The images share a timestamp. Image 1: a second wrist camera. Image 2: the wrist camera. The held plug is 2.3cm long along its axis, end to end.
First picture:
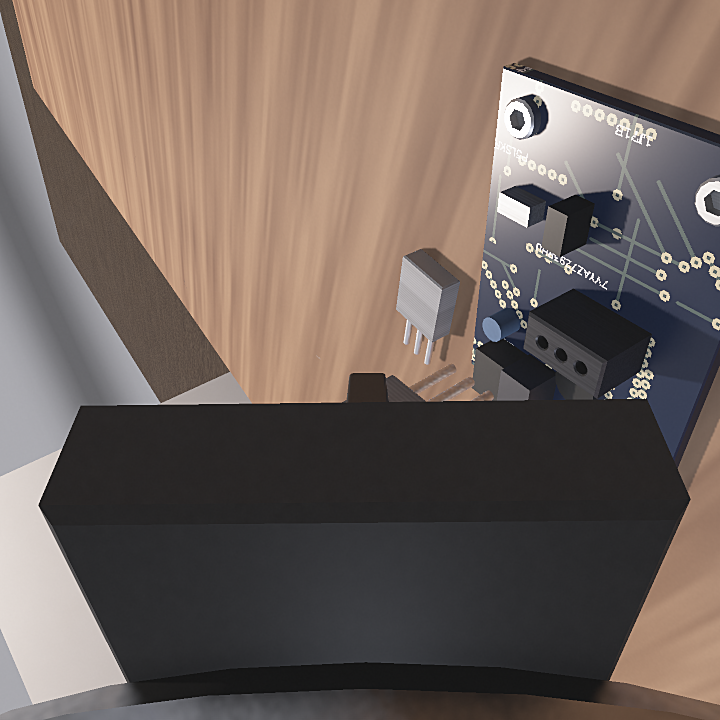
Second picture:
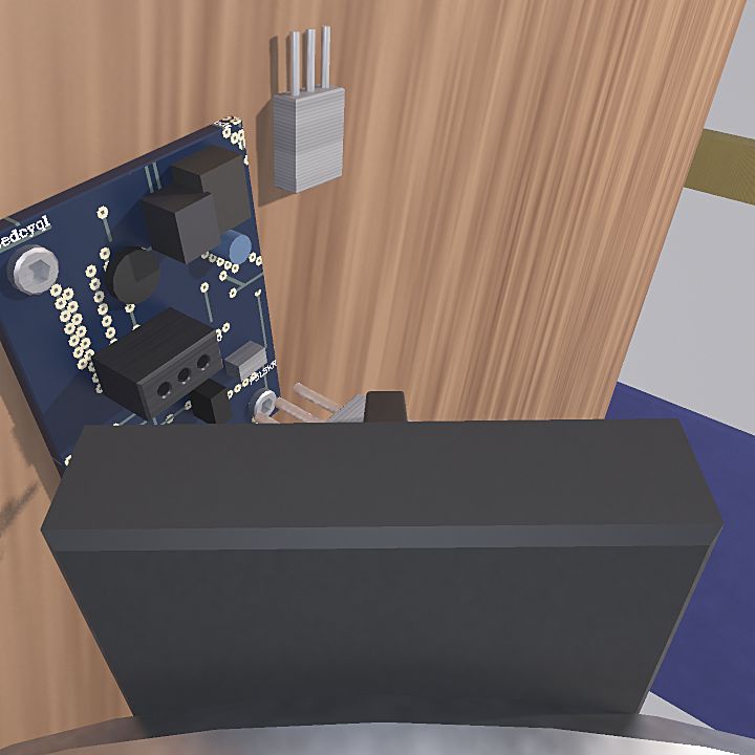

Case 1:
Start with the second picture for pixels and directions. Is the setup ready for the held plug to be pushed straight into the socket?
No. Shift the held plug 2.8 mm toward the bottom of the picture and 2.2 mm to the near side. Then push it straight in.
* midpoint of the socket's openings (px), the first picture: [560, 355]
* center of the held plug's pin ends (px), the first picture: [471, 381]
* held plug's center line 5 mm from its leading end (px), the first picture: [443, 397]
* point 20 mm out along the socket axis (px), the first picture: [453, 416]
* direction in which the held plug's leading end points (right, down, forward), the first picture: [0.79, -0.41, 0.45]
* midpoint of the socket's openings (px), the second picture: [184, 375]
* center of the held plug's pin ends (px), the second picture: [277, 401]
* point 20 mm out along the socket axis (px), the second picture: [296, 437]
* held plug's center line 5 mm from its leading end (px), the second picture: [306, 418]
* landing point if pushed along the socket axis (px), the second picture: [203, 363]
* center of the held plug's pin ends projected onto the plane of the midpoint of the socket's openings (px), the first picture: [541, 342]
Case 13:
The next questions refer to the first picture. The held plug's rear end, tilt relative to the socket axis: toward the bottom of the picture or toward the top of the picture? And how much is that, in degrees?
1° down
